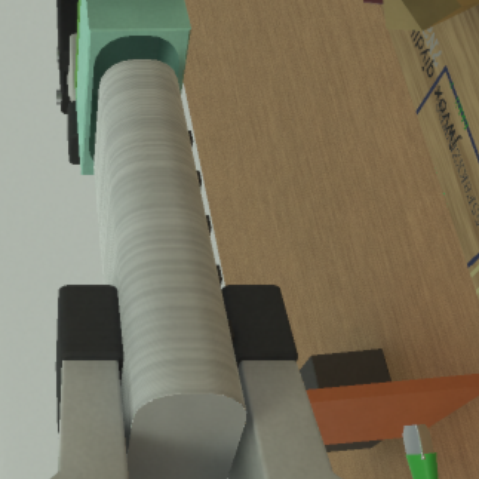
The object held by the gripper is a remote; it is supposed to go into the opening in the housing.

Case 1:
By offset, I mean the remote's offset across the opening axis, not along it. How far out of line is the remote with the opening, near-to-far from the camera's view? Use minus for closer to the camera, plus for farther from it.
+0.8 mm
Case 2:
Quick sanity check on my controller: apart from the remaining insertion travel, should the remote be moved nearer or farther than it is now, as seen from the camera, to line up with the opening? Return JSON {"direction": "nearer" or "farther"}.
{"direction": "nearer"}
